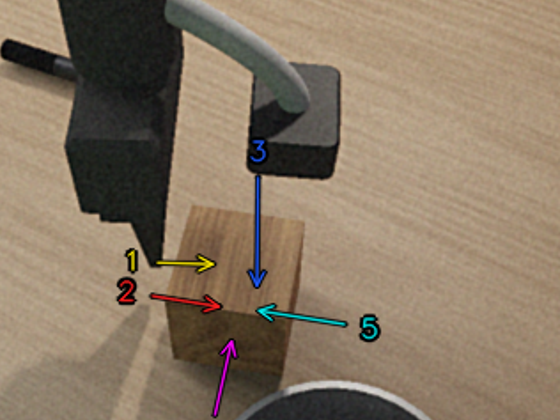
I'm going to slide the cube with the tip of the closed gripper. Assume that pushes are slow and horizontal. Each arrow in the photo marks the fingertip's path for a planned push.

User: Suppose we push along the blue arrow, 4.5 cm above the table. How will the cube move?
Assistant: It slides, and turns clockwise by about 15° (seen from above).
